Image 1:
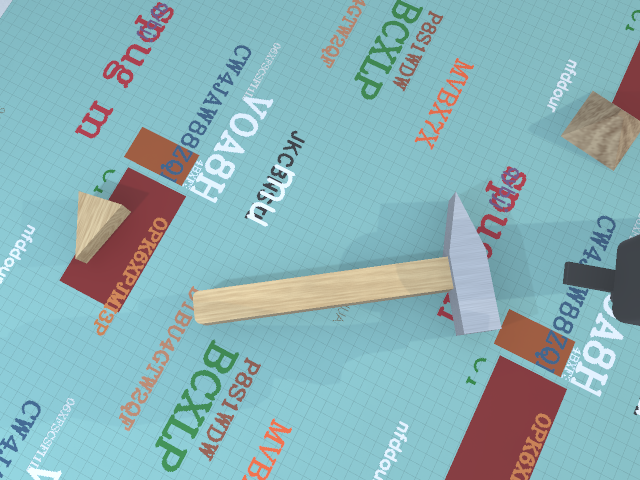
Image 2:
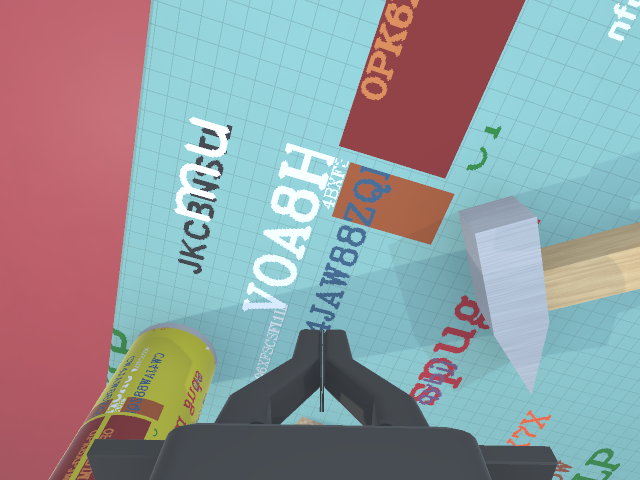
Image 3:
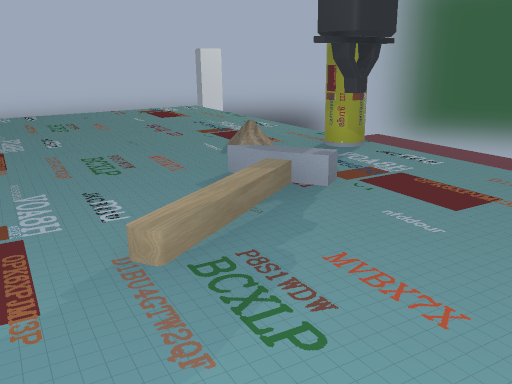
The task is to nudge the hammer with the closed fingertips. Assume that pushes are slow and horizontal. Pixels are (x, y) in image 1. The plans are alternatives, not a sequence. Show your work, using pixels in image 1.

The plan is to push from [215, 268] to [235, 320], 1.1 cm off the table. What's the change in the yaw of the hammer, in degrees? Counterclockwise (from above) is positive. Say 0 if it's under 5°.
Center of mass: [451, 277]
Looking along the push, its line passes 17.1 cm right of the center of mass.
Pushing on the right turns it counterclockwise.
Answer: 12

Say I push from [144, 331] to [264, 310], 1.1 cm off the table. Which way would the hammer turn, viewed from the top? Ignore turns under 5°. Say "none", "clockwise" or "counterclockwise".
Center of mass: [451, 277]
Looking along the push, its line passes 0.1 cm left of the center of mass.
That leaves almost no lever to turn it.
Answer: none
